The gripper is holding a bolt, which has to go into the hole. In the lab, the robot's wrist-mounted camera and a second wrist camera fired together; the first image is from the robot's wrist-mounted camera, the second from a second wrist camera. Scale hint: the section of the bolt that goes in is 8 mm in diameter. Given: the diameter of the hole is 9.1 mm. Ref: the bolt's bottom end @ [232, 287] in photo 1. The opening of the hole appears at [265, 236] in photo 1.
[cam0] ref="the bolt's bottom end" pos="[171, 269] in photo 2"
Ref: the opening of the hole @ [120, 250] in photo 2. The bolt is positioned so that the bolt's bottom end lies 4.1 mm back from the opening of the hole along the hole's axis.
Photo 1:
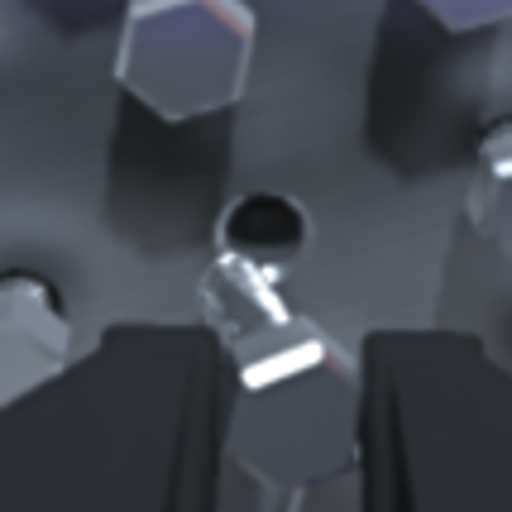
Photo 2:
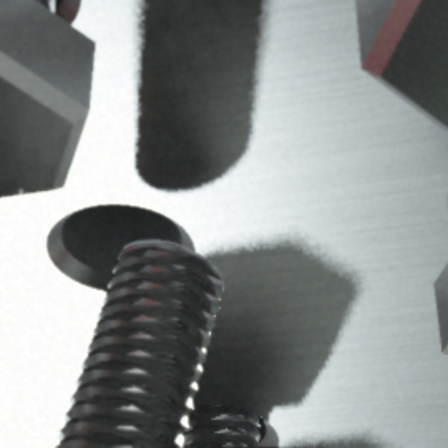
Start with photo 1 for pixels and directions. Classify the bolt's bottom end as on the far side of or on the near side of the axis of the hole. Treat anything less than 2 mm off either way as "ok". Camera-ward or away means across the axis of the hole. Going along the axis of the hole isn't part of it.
Far side
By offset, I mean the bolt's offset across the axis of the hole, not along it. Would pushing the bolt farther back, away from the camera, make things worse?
Yes
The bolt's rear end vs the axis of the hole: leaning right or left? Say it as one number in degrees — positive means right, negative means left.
13
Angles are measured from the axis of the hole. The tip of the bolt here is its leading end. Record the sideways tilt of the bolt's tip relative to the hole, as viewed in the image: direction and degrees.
Left, 13°
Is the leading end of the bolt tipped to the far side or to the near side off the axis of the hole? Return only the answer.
Far side
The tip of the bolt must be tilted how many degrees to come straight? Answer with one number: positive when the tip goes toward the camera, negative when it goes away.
+5°
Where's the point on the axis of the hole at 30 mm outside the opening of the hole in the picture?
[278, 416]
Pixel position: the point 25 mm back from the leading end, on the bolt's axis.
[298, 418]
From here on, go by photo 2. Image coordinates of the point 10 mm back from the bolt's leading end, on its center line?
[133, 396]
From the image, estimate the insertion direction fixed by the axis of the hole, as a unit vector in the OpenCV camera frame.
[0.10, -0.68, 0.72]
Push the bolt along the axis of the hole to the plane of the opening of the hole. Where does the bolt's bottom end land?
[173, 222]
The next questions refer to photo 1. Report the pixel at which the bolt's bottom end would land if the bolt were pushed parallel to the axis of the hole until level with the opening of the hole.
[231, 267]
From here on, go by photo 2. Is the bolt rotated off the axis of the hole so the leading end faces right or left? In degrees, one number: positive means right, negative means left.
13
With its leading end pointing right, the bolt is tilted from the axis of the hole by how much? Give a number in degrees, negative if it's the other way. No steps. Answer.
13
